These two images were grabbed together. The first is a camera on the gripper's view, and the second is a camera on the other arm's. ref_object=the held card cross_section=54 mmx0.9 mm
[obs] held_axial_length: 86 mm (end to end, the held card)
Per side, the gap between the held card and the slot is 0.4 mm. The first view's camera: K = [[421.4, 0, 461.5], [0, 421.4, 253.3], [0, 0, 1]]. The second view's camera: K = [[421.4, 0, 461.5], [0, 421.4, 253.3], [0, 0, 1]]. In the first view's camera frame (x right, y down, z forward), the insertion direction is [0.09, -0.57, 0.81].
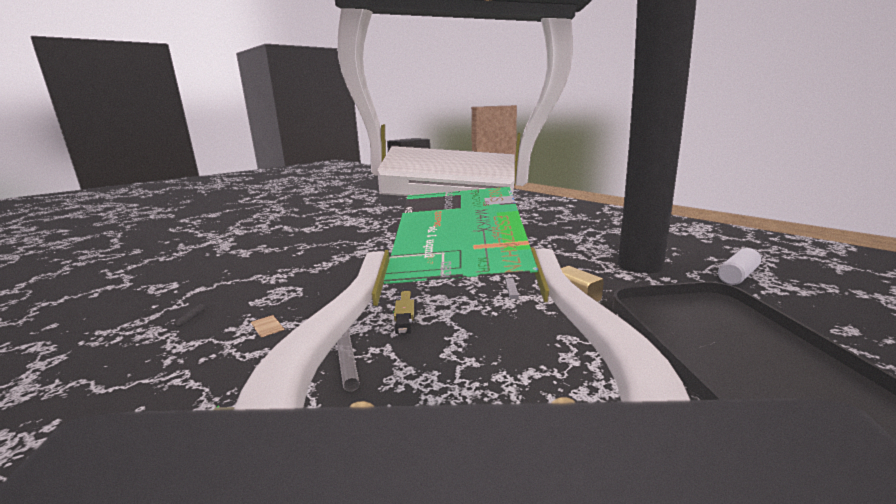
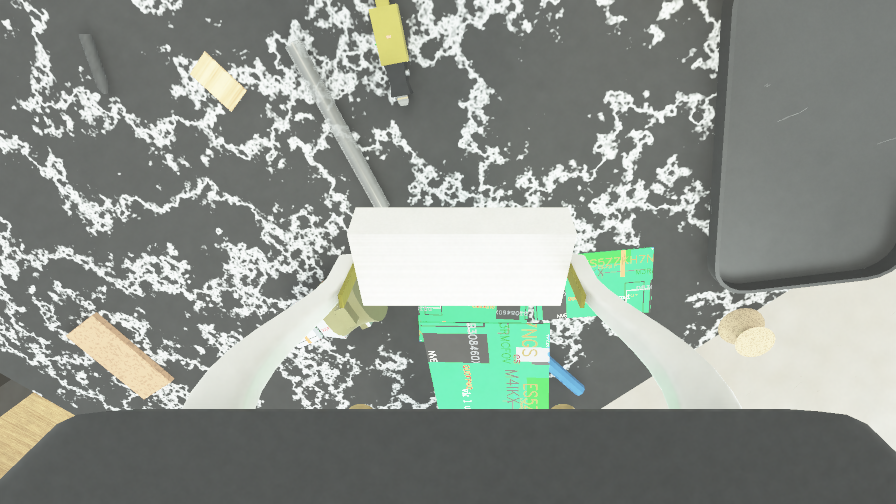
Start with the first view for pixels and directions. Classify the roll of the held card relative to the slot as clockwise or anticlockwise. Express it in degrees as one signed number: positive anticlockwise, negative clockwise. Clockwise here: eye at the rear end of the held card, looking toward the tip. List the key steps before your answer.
Across its tip, its midline runs from (410, 195) to (507, 187)
Matched to the slot, that would run from (410, 190) to (507, 193)
So it's rolled about 7° anticlockwise
Answer: 7
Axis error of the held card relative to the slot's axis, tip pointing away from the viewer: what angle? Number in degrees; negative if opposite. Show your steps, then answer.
If it were straight, the held card would be seen about 27° from end-on
It's seen about 20° from end-on
Its rear end leans 27 - 20 = 7° toward the viewer, so its tip points away from the viewer
Answer: 7
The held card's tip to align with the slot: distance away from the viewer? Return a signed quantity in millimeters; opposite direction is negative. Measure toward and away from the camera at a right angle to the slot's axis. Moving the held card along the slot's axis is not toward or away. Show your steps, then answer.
The first view: tip at (458, 191), slot at (457, 185)
The second view: tip at (483, 322), slot at (479, 299)
Let g be the gap along the axis, d the offset away from the first view's camera, and s the offset to the right in the first view
s ≈ 1.6 mm
In the first view it looks 3.1 mm out along the axis: 0.45 g + 0.89 d - 0.01 s = 3.1
In the second view it looks 9.4 mm out along the axis: 0.68 g - 0.71 d - 0.17 s = 9.4
Solving: g = 11.7 mm, d = -2.4 mm
Answer: 2.4
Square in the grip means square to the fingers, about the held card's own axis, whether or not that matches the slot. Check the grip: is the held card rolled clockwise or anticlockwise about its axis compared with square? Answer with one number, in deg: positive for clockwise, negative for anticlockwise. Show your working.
Across its tip, its midline runs from (410, 195) to (507, 187)
Square in the fingers, that would run from (410, 192) to (507, 190)
So it's rolled about 4° anticlockwise
Answer: -4
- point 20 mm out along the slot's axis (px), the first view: (453, 202)
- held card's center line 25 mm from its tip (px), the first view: (459, 209)
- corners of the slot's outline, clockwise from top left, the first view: (409, 180), (505, 187), (505, 189), (409, 183)
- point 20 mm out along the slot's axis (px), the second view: (478, 331)
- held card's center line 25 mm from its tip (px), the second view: (487, 363)
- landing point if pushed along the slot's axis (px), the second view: (484, 303)
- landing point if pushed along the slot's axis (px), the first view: (460, 181)
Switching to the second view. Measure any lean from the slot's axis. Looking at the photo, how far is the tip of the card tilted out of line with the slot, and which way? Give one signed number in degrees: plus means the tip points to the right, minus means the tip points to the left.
-6°
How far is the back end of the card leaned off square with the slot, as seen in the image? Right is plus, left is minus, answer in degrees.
6°
